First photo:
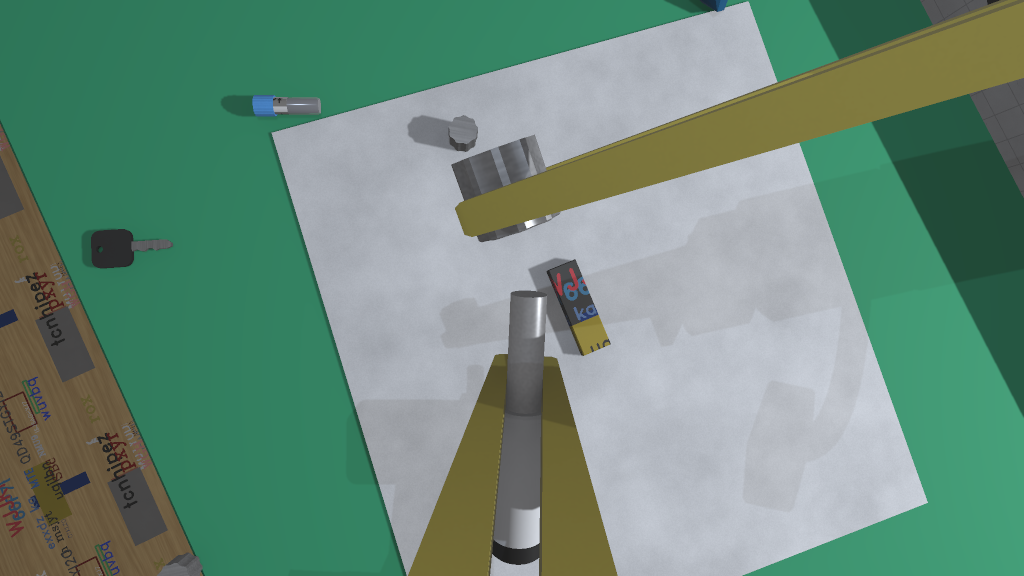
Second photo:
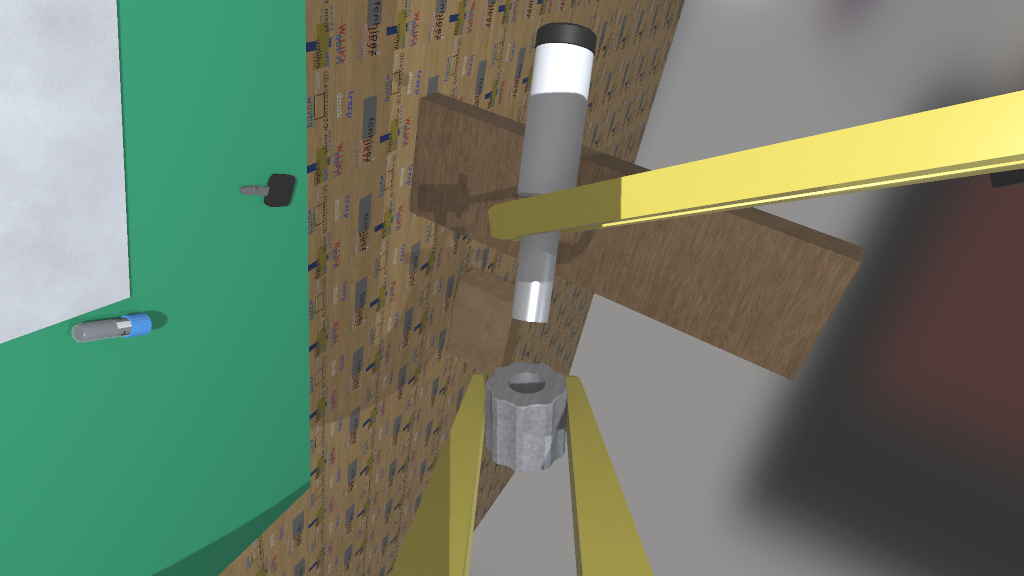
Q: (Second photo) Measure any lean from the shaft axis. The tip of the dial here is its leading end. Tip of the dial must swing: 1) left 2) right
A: 2
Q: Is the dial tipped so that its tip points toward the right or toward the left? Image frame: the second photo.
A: Its tip points toward the left.
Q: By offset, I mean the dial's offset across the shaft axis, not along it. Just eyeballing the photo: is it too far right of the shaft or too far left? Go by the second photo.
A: It's too far right.
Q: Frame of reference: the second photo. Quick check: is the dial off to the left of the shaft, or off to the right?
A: It's off to the right.
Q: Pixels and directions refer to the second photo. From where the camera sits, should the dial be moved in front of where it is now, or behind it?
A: in front
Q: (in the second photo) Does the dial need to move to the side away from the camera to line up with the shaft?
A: No
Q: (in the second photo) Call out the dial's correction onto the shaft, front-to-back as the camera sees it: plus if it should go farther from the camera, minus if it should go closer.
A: -2.4 mm
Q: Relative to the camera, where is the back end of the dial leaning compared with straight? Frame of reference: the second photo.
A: Away from the camera
